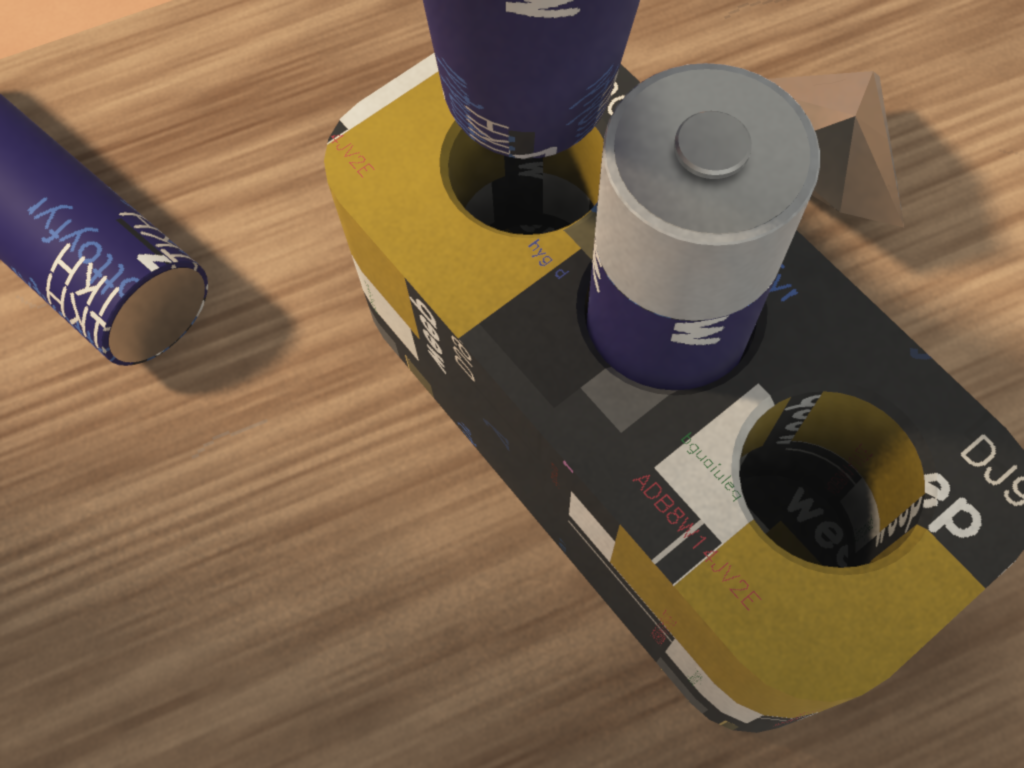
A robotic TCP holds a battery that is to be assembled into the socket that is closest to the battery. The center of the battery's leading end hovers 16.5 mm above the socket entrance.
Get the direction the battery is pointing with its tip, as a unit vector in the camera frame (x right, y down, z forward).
[0.00, 0.02, 1.00]
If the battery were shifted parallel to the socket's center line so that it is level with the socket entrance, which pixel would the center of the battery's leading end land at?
(528,151)
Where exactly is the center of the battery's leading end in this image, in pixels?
(527,73)
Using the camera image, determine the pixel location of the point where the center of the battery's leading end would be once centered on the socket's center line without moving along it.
(527,81)
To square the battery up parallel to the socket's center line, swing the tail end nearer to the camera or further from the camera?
further
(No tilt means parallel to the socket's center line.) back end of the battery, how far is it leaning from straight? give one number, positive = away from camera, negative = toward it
-20.9°
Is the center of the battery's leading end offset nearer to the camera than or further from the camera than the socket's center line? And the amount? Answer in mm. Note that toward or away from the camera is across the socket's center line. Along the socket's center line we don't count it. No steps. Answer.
further, 1.3 mm
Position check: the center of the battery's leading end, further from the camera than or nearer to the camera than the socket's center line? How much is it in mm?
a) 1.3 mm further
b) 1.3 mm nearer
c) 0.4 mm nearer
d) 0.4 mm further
a
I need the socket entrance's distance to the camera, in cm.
14.8 cm
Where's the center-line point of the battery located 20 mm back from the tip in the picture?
(529,12)
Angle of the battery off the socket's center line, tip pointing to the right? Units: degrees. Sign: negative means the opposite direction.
-1.0
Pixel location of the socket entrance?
(528,159)
